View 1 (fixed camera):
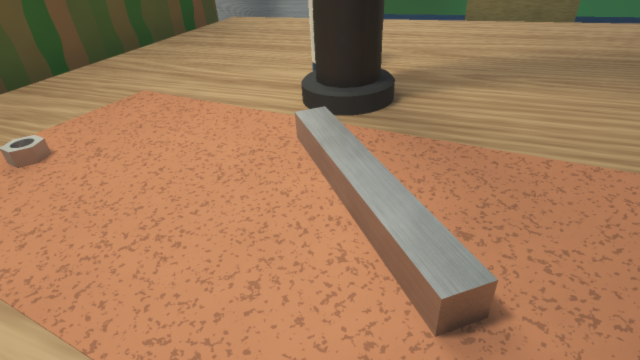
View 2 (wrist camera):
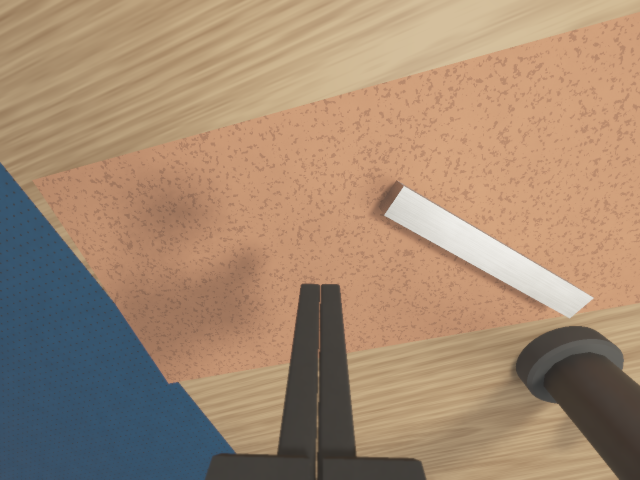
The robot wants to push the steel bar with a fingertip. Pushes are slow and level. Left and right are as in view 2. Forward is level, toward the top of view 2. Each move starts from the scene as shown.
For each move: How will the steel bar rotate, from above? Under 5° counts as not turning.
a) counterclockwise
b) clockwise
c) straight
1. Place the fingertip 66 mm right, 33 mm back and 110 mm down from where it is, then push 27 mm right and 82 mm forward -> b
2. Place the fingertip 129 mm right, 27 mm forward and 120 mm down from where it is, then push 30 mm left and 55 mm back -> a
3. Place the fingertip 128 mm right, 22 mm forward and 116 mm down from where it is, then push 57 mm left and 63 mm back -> a
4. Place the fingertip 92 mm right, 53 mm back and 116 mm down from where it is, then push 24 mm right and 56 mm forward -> b
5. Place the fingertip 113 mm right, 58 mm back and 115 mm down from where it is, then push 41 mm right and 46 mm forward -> b
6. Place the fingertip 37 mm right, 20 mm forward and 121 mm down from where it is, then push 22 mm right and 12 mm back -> c
